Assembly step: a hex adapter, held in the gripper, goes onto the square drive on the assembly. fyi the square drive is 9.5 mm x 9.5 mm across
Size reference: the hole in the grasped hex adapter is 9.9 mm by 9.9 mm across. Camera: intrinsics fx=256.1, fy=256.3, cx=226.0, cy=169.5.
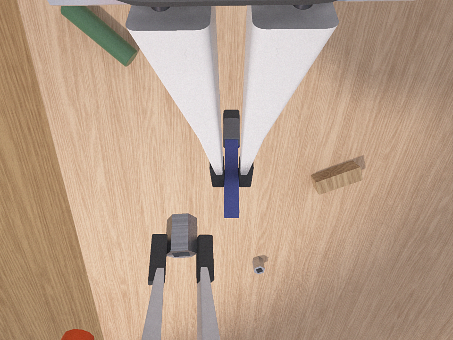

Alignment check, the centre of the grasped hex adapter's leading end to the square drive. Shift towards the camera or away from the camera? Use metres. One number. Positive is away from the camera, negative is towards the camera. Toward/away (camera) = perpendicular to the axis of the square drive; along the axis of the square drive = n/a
-0.0066
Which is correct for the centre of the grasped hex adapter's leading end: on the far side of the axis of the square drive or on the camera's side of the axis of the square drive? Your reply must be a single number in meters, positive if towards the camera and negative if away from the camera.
-0.0066
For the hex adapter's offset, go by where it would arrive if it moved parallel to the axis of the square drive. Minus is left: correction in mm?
30.8 mm
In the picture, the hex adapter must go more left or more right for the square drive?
More right
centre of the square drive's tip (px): [231, 215]
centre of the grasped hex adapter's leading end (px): [182, 218]
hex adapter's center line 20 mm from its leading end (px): [181, 250]
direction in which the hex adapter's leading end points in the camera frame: [-0.07, -0.85, 0.53]
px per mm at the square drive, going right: 1.6
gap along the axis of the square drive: 0.0009 m
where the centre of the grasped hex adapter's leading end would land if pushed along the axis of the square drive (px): [182, 217]
